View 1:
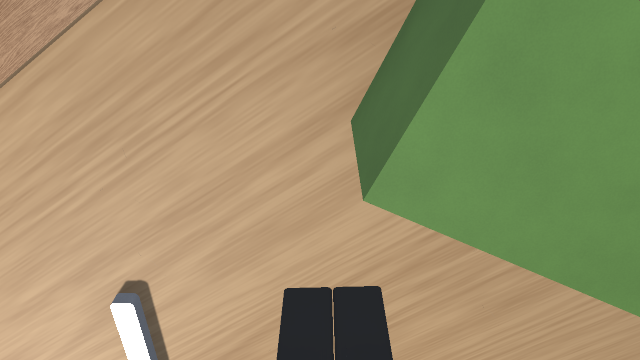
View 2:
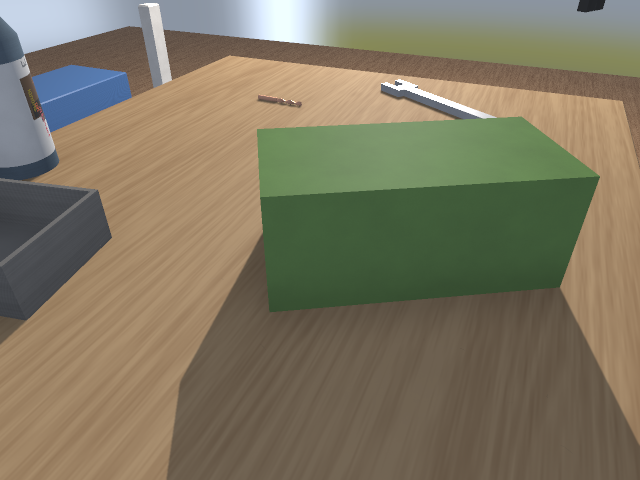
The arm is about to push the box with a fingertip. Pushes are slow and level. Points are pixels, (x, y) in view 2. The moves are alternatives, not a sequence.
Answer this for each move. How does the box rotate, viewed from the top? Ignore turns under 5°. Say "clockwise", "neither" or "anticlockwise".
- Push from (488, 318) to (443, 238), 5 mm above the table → anticlockwise
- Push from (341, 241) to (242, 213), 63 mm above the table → clockwise
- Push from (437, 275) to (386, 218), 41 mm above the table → clockwise
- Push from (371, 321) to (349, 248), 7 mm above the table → clockwise
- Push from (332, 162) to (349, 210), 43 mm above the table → anticlockwise
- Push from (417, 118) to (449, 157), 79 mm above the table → clockwise
